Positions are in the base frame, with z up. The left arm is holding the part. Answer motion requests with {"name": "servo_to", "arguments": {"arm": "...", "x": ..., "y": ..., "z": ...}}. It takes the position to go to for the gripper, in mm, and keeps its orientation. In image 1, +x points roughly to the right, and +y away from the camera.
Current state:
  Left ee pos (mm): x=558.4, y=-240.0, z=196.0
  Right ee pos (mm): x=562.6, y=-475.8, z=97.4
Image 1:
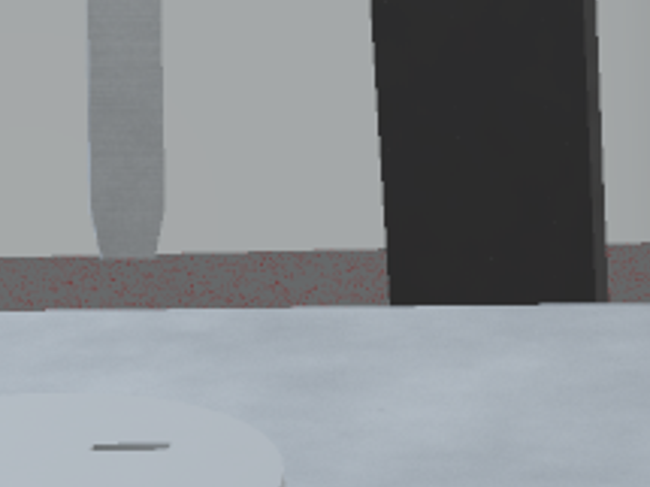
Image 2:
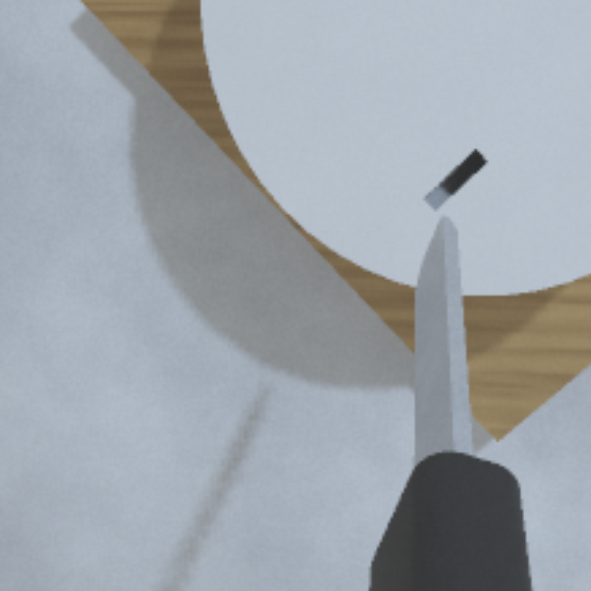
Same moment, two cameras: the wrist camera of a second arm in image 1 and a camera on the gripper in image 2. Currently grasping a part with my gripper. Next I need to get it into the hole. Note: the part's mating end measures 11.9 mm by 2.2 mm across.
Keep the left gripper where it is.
{"name": "servo_to", "arguments": {"arm": "left", "x": 558.4, "y": -240.0, "z": 196.0}}
